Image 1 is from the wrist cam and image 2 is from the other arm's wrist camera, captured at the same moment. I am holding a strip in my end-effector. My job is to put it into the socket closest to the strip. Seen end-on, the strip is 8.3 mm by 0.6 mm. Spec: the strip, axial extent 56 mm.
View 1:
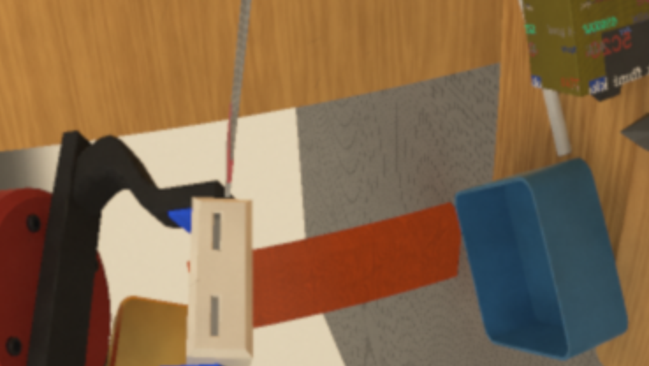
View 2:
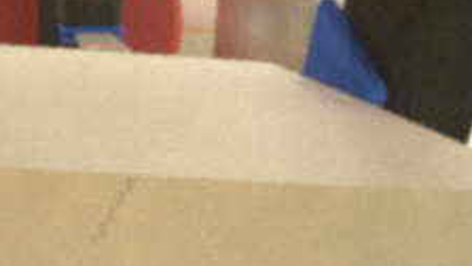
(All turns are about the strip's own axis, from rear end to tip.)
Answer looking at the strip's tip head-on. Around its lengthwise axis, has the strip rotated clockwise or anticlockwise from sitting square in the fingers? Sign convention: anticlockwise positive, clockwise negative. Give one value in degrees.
-4
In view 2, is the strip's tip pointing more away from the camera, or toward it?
toward
